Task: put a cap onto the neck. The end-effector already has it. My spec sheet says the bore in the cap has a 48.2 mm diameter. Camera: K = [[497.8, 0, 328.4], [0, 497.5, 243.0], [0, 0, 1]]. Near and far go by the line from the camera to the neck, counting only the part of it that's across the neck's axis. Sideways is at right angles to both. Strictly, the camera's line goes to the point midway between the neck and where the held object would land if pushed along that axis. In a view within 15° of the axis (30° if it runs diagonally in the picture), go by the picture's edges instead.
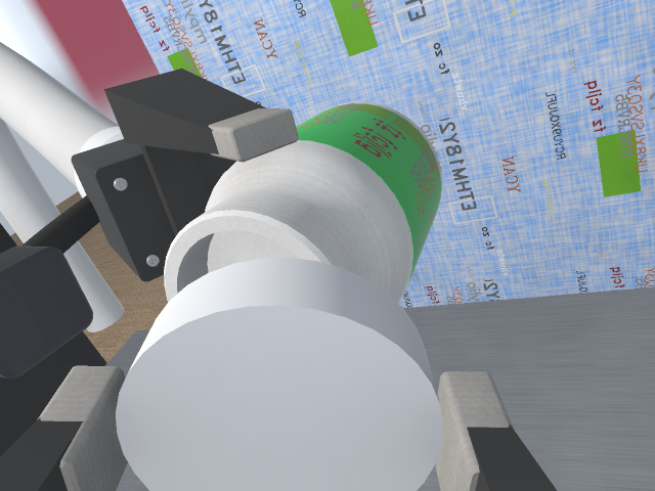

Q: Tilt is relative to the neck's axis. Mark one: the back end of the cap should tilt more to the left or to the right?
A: left
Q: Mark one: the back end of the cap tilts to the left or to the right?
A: right
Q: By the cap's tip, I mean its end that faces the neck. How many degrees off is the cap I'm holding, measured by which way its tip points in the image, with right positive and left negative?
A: -17°
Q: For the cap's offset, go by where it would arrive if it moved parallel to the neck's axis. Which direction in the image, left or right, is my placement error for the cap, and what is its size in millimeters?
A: Right, 14.3 mm
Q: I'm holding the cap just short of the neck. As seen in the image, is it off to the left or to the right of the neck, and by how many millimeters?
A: To the right, 14.3 mm
